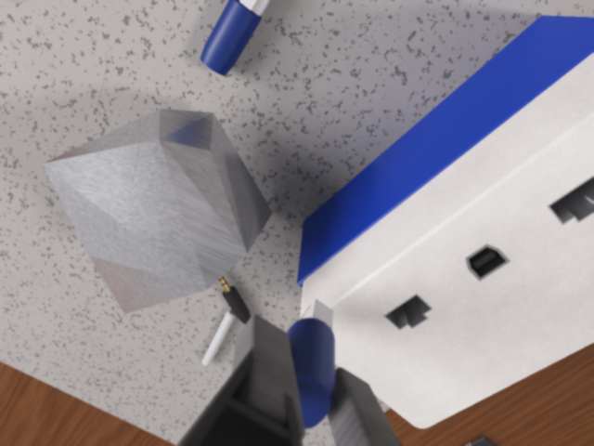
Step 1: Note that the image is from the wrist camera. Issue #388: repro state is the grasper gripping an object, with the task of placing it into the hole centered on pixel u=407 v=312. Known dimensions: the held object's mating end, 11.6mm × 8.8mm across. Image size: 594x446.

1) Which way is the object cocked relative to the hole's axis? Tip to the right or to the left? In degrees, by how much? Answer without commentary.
1 degree left
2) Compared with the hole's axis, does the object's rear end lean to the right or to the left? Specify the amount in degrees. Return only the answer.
1 degree right
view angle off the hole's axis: 41 degrees
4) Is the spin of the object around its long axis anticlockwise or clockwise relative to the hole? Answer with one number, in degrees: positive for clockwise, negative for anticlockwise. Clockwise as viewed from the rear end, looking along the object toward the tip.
-11
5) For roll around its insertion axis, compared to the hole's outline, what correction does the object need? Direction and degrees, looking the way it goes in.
Clockwise 11°
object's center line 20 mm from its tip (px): (308, 349)
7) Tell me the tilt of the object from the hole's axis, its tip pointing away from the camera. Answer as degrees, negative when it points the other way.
+18
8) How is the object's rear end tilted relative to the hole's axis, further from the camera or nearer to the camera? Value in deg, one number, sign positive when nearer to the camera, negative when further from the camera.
+18
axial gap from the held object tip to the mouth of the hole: 6.9 mm
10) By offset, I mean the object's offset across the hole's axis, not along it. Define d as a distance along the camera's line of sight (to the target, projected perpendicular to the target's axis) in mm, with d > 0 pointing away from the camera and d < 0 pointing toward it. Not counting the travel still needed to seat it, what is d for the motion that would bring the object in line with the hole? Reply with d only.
6.7
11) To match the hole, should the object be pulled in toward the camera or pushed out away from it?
Pushed out
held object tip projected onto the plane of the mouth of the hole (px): (313, 303)
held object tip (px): (313, 318)
